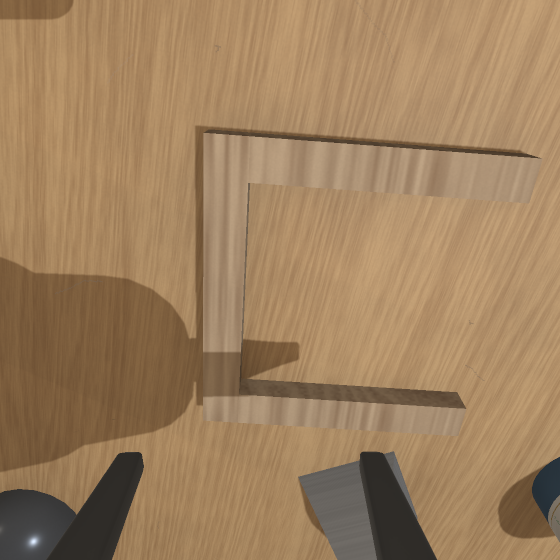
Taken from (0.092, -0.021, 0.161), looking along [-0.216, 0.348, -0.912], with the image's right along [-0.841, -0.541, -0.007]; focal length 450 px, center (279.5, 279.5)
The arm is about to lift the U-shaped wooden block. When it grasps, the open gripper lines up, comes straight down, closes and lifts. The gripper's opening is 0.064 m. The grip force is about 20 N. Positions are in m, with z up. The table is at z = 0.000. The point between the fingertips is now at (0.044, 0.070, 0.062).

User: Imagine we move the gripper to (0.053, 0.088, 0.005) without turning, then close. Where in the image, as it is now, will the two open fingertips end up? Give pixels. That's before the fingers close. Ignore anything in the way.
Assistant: (144, 373) and (296, 372)

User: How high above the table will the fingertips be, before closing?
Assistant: 0.005 m

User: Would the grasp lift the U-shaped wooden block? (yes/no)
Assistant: yes
